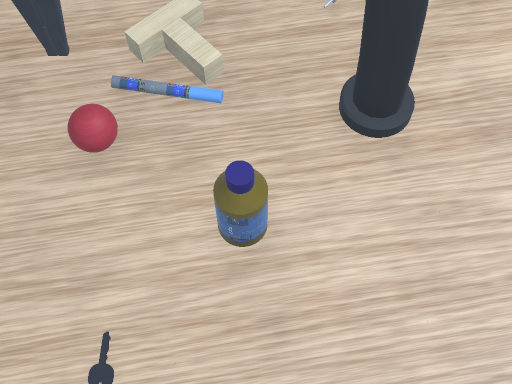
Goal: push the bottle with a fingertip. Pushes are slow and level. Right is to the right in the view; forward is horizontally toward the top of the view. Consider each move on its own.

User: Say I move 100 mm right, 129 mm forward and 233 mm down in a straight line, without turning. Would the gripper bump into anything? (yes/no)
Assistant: yes

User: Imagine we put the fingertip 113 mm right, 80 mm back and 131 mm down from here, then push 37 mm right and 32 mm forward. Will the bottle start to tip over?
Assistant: Yes.
